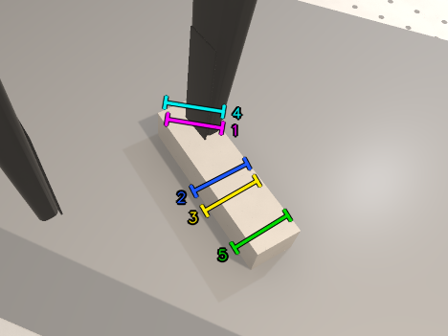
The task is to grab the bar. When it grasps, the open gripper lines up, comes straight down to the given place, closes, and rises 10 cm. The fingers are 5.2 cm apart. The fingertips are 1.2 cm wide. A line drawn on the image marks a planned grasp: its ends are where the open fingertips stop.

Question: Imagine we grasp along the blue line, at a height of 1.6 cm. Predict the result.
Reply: It's held firmly, and lifts cleanly.
